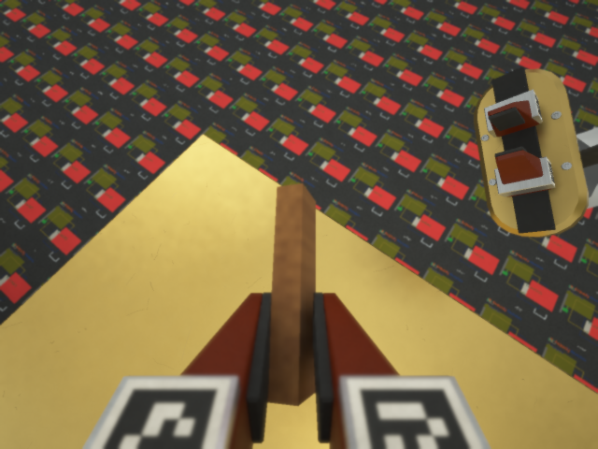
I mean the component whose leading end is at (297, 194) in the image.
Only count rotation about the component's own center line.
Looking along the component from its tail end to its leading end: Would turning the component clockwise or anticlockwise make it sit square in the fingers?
Clockwise
